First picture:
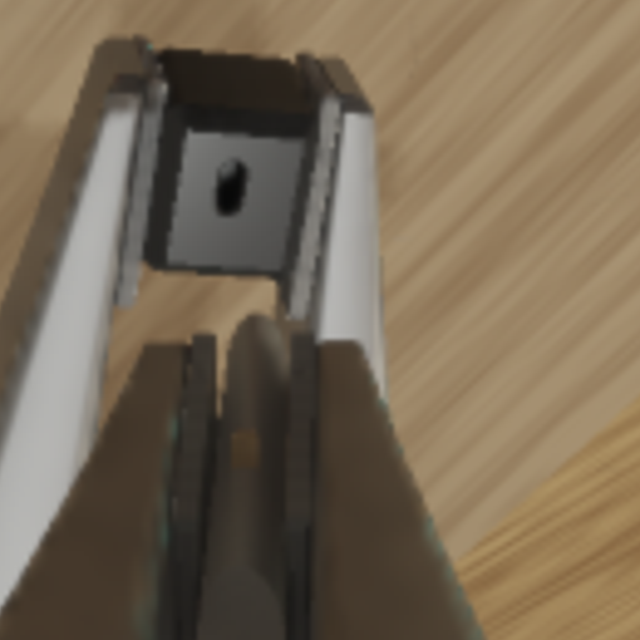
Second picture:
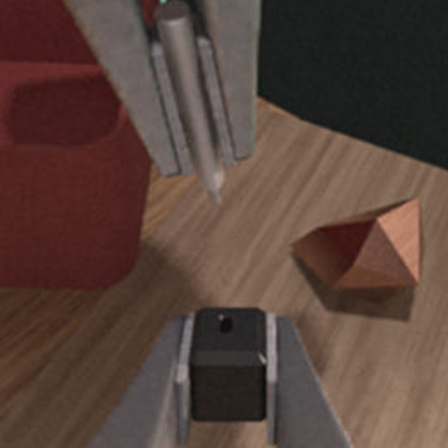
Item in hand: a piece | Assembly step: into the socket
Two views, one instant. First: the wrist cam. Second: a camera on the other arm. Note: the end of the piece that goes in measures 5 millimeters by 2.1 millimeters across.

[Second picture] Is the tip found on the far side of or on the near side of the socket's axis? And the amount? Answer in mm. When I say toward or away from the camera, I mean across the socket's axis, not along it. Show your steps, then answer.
The second picture: tip at [214, 196], socket at [226, 323]
The first picture: tip at [259, 341], socket at [230, 188]
Let g be the gap along the axis, d the offset away from the second picture's camera, and s the offset to the right in the second picture
s ≈ -1.5 mm
In the second picture it looks 22.8 mm out along the axis: 0.79 g + 0.61 d = 22.8
In the first picture it looks 12.4 mm out along the axis: 0.45 g - 0.84 d + 0.31 s = 12.4
Solving: g = 28.8 mm, d = 0.1 mm
Answer: 0.1 mm to the far side
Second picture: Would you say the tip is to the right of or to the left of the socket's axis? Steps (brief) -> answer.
Tip at [214, 196], socket at [226, 323]
Gap along the axis ≈ 28.8 mm
Pushed straight in, it lands at [218, 323]
Its miss has a component of 7.4 px left
Scale that way ≈ 5.02 px/mm
Offset = 7.4 / 5.02 = 1.5 mm
Answer: left
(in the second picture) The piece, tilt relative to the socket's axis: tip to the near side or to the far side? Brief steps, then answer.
If it were straight, the piece would be seen about 62° from end-on
It's seen about 58° from end-on
Its back end leans 62 - 58 = 4° to the near side, so its tip points to the far side
Answer: far side
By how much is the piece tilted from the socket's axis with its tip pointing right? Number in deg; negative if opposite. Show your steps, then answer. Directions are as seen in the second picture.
Tip at [214, 196]
30 mm back along its center line: [179, 46]
If it were straight, that would be at [210, 39]
The difference has a component of 30.6 px left
At about 6.03 px/mm, that's 30.6 / 6.03 = 5.1 mm
Its back end leans asin(5.1 / 30) = 10° that way, so its tip points right
Answer: 10
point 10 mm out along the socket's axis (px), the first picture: [245, 237]
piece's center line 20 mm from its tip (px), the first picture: [250, 496]
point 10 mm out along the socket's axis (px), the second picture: [225, 281]
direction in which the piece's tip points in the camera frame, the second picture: [0.16, 0.87, 0.46]
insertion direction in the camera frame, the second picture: [0.00, 0.92, 0.40]
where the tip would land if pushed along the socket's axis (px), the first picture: [215, 187]
